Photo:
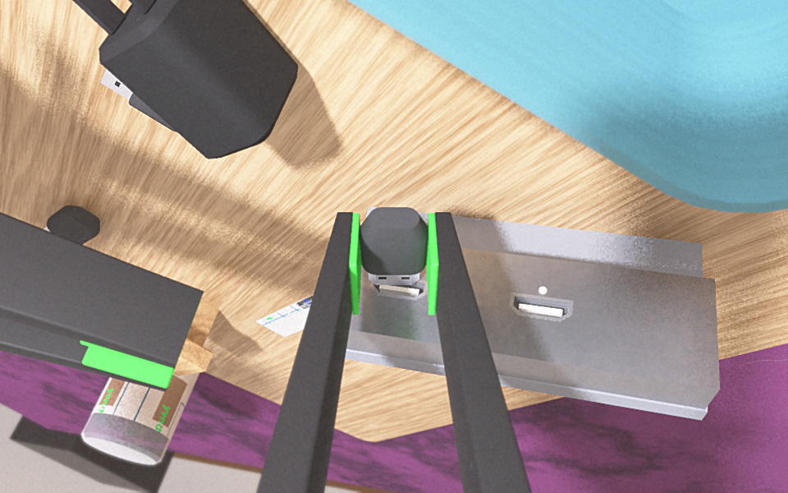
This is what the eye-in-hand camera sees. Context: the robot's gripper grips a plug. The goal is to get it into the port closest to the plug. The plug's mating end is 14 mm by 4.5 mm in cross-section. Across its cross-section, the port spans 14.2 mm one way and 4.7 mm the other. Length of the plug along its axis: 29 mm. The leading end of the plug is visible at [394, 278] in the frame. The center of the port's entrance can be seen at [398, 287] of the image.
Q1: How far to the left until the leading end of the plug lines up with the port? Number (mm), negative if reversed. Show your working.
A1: Leading end at [394, 278], port at [398, 287]
Gap along the axis ≈ 1.9 mm
Pushed straight in, it lands at [394, 282]
Its miss has a component of 2.5 px to the left
Scale that way ≈ 3.59 px/mm
Offset = 2.5 / 3.59 = 0.7 mm
=> -0.7
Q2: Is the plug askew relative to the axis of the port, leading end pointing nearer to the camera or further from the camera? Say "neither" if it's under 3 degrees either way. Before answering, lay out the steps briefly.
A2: If it were straight, the plug would be seen about 33° from end-on
It's seen about 29° from end-on
Its back end leans 33 - 29 = 4° nearer to the camera, so its leading end points further from the camera
=> further
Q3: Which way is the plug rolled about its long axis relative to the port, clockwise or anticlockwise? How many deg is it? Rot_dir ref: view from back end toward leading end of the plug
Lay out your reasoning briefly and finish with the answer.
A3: Across its leading end, its midline runs from [368, 278] to [419, 278]
Matched to the port, that would run from [369, 273] to [418, 283]
So it's rolled about 13° anticlockwise
=> anticlockwise, 13 degrees
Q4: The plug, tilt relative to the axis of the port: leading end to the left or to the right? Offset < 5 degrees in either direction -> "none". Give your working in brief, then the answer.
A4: Leading end at [394, 278]
20 mm back along its center line: [394, 239]
If it were straight, that would be at [383, 236]
The difference has a component of 9.1 px to the right
At about 3.98 px/mm, that's 9.1 / 3.98 = 2.3 mm
Its back end leans asin(2.3 / 20) = 7° that way, so its leading end points to the left
=> left
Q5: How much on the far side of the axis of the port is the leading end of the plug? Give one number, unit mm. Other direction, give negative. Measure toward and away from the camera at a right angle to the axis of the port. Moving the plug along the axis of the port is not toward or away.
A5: 2.0
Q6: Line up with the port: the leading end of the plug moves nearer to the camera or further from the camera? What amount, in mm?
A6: nearer, 2.0 mm
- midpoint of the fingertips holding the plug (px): [394, 237]
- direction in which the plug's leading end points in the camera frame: [0.00, 0.53, 0.85]
